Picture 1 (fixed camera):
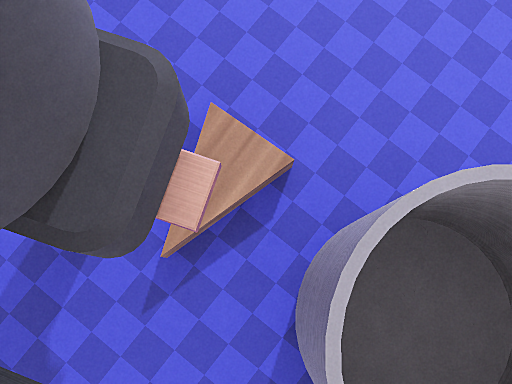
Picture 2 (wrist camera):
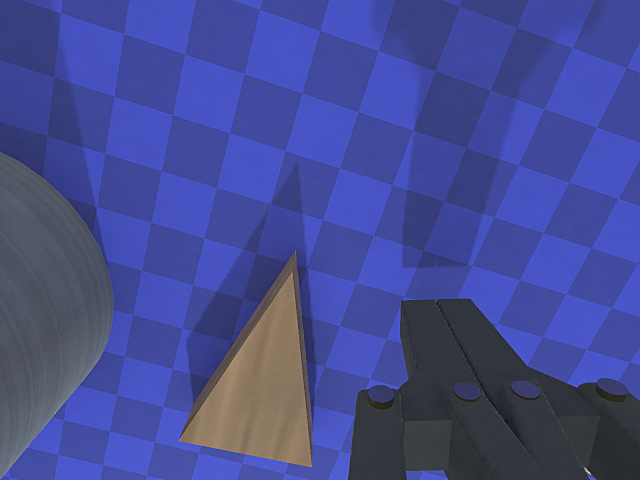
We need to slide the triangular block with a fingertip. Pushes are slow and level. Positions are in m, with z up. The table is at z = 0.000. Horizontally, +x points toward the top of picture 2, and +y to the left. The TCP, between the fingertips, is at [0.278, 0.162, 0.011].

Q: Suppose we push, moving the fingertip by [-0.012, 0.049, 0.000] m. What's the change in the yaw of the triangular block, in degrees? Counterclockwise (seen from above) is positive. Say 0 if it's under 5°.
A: 37
